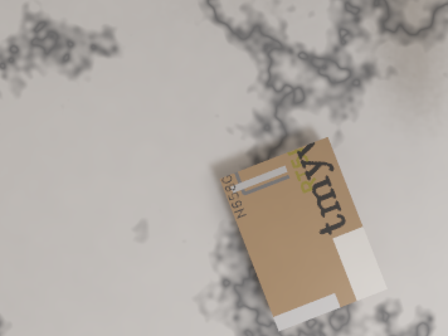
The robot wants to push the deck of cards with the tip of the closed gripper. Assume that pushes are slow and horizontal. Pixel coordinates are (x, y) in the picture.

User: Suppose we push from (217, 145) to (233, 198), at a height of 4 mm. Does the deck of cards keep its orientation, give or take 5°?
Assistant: No.

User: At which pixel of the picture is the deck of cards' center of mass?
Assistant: (302, 233)
